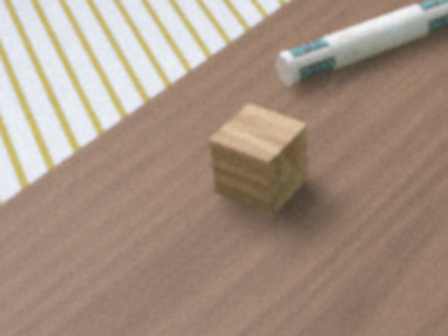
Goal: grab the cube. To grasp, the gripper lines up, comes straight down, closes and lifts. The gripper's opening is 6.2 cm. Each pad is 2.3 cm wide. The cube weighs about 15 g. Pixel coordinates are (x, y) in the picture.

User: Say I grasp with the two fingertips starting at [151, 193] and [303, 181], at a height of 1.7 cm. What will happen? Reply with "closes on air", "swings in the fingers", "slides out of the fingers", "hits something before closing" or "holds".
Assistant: slides out of the fingers
